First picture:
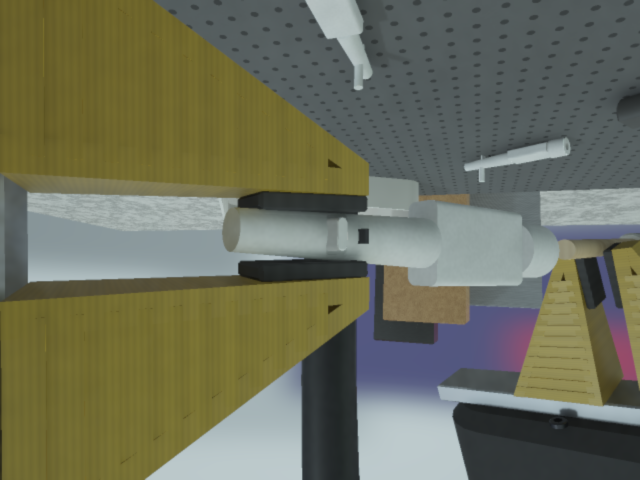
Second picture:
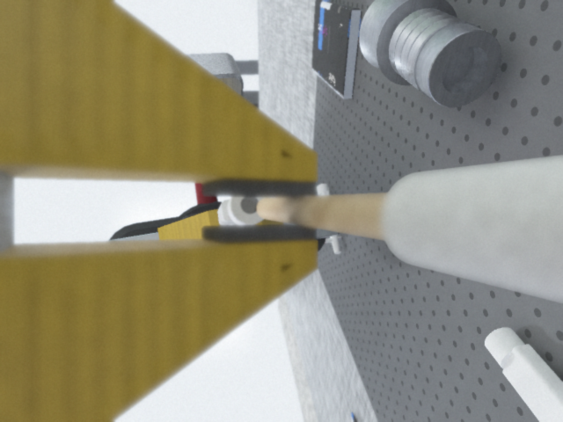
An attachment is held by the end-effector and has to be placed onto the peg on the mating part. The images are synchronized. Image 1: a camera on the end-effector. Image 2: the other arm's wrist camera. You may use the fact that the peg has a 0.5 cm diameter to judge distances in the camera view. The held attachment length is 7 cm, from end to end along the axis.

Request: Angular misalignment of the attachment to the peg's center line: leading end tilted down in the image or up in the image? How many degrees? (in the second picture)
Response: 6.7° up
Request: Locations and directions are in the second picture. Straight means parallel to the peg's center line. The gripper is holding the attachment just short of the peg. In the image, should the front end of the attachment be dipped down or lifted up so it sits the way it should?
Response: down
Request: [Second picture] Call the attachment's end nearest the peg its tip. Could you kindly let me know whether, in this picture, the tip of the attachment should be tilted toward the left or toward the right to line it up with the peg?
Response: The tip should be tilted toward the right.
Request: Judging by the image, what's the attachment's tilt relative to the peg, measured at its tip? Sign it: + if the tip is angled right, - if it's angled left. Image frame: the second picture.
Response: -4.4°
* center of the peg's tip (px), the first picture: [564, 249]
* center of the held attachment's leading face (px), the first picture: [533, 251]
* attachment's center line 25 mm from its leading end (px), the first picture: [458, 245]
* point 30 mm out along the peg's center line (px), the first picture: [508, 252]
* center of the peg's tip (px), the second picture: [267, 208]
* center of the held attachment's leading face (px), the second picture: [249, 204]
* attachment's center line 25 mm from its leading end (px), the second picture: [240, 212]
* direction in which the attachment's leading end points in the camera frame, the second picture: [0.20, -0.09, -0.97]
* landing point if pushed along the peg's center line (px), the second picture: [267, 205]
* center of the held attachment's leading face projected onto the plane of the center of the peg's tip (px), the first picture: [567, 249]
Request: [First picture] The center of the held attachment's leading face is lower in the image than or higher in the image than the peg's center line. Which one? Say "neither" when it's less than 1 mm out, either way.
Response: neither
